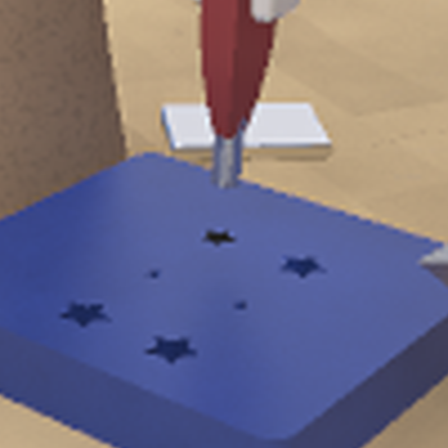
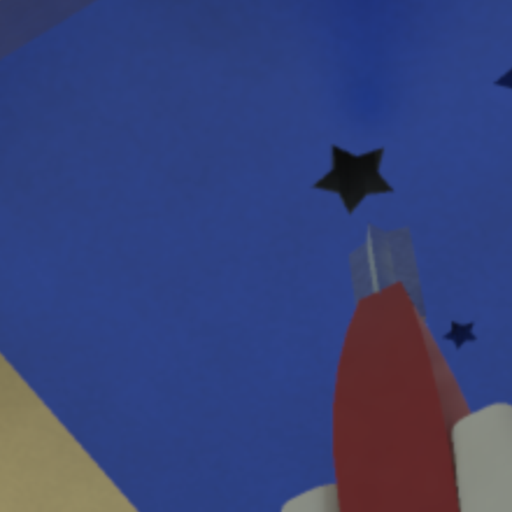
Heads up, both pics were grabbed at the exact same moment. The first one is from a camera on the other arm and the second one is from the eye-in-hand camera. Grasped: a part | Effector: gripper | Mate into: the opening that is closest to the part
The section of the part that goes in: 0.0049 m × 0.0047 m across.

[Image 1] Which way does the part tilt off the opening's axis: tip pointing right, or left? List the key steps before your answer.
Tip at (225, 183)
20 mm back along its center line: (235, 69)
If it were straight, that would be at (230, 68)
The difference has a component of 5.0 px right
At about 6.26 px/mm, that's 5.0 / 6.26 = 0.8 mm
Its back end leans asin(0.8 / 20) = 2° that way, so its tip points left
Answer: Left
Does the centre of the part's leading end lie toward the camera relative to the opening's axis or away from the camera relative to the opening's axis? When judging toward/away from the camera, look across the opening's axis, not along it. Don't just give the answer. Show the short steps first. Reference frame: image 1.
Image 1: tip at (225, 183), opening at (218, 237)
Image 2: tip at (383, 247), opening at (354, 177)
Let g be the gap along the axis, d the offset away from image 1's camera, and s the offset to the right in image 1
s ≈ 0.9 mm
In image 1 it looks 9.0 mm out along the axis: 0.9 g + 0.44 d = 9.0
In image 2 it looks 1.7 mm across the axis (right is positive): -0.87 d + 0.49 s = 1.7
Solving: g = 10.7 mm, d = -1.4 mm
Answer: Toward
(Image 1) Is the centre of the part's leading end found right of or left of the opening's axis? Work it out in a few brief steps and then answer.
Tip at (225, 183), opening at (218, 237)
Gap along the axis ≈ 10.6 mm
Pushed straight in, it lands at (223, 241)
Its miss has a component of 5.1 px right
Scale that way ≈ 5.84 px/mm
Offset = 5.1 / 5.84 = 0.9 mm
Answer: Right
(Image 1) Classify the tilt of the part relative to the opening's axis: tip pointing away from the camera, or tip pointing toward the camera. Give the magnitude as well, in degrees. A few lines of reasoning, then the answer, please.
Tip at (225, 183)
20 mm back along its center line: (235, 69)
If it were straight, that would be at (230, 68)
The difference has a component of 0.7 px toward the camera
At about 2.1 px/mm, that's 0.7 / 2.1 = 0.3 mm
Its back end leans asin(0.3 / 20) = 1° that way, so its tip points away from the camera
Answer: Away, 1°
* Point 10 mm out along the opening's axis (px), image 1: (220, 183)
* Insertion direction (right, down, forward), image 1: [-0.01, 0.86, 0.51]
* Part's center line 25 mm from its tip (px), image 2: (417, 452)
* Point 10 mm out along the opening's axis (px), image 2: (360, 246)
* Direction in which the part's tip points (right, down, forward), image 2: [0.00, -0.61, 0.79]
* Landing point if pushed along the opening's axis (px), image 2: (375, 174)
